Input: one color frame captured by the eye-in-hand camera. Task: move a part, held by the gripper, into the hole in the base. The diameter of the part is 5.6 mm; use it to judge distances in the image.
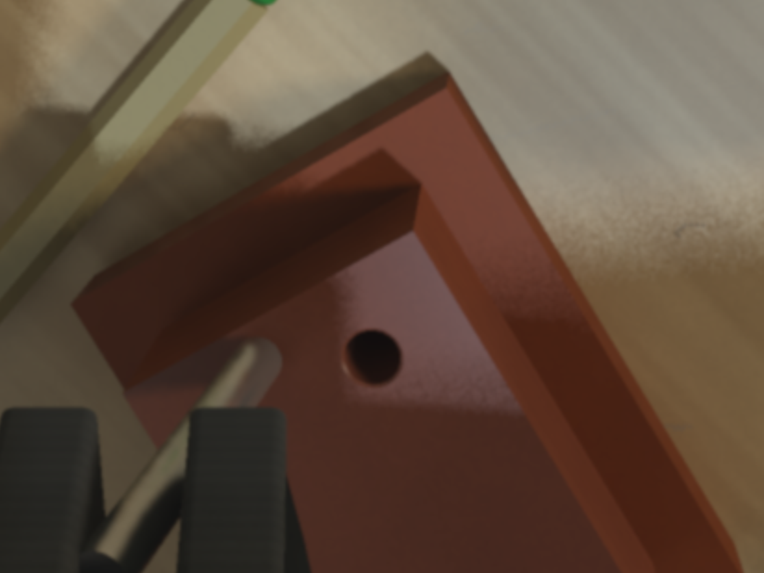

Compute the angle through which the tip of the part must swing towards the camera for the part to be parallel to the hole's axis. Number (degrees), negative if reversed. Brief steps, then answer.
Tip at [258, 359]
30 mm back along its center line: [169, 481]
If it were straight, that would be at [213, 469]
The difference has a component of 27.4 px away from the camera
At about 9.57 px/mm, that's 27.4 / 9.57 = 2.9 mm
Its back end leans asin(2.9 / 30) = 6° that way, so its tip points towards the camera
Answer: -6
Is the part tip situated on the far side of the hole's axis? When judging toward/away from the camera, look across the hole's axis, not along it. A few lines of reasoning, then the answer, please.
Tip at [258, 359], hole at [372, 358]
Gap along the axis ≈ 0.6 mm
Pushed straight in, it lands at [259, 357]
Its miss has a component of 35.1 px away from the camera
Scale that way ≈ 8.19 px/mm
Offset = 35.1 / 8.19 = 4.3 mm
Answer: Yes
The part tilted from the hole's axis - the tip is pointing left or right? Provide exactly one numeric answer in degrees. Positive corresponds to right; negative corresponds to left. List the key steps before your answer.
Tip at [258, 359]
30 mm back along its center line: [169, 481]
If it were straight, that would be at [213, 469]
The difference has a component of 38.0 px left
At about 10.27 px/mm, that's 38.0 / 10.27 = 3.7 mm
Its back end leans asin(3.7 / 30) = 7° that way, so its tip points right
Answer: 7
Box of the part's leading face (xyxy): [235, 336, 281, 382]
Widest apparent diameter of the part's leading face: 49 px
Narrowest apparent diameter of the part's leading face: 43 px
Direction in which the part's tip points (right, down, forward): [0.26, -0.20, 0.94]
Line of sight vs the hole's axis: 21 degrees
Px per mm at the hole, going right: 8.7
